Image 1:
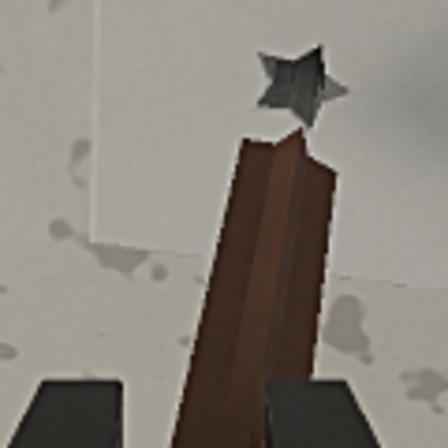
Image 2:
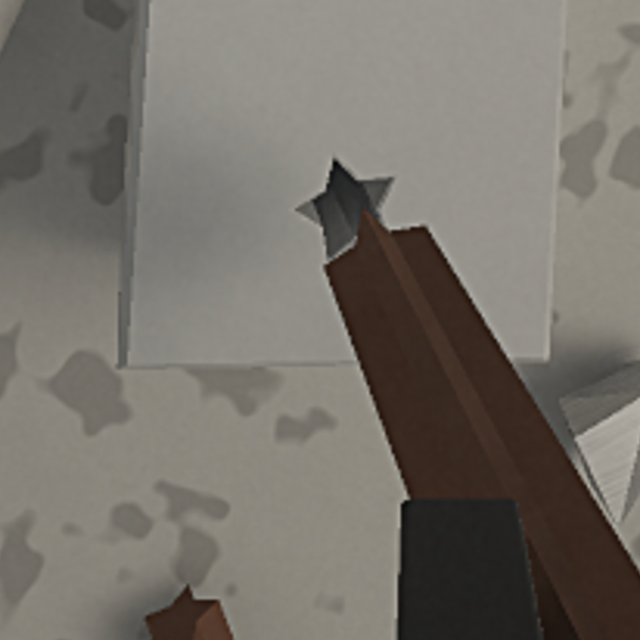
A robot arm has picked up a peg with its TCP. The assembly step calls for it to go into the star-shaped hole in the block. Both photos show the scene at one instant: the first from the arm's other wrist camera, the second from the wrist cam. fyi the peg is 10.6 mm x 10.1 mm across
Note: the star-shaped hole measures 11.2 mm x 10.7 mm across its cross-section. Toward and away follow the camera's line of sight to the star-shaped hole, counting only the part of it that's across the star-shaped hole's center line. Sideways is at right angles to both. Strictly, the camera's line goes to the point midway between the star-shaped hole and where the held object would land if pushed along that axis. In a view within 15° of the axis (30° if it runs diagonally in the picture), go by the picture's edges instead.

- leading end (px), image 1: [284, 167]
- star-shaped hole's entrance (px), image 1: [300, 87]
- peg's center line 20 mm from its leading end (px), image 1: [263, 282]
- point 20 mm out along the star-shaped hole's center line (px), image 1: [283, 183]
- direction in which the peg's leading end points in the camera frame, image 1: [0.15, -0.55, 0.82]
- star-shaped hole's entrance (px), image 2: [347, 210]
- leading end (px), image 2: [380, 262]
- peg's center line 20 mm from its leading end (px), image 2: [433, 371]
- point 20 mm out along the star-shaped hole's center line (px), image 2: [387, 295]
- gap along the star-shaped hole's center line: 0.015 m
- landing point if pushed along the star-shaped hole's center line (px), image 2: [350, 200]
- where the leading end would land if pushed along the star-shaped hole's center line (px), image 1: [297, 95]
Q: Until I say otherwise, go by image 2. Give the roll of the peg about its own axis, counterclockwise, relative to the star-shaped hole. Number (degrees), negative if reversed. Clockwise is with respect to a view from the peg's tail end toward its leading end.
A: 4
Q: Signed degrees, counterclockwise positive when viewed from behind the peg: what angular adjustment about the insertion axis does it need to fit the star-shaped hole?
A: -4
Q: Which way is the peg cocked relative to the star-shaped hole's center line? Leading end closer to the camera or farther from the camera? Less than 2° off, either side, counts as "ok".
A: ok
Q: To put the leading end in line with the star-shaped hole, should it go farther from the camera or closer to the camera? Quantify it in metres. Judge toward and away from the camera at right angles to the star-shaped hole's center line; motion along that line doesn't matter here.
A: 0.001 m farther
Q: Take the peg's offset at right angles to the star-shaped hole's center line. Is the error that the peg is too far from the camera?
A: No
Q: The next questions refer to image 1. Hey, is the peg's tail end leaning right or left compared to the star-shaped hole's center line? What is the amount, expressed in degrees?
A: 0°
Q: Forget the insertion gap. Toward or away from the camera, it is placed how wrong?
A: Too far away from the camera
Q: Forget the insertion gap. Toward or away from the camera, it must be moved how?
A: Toward the camera
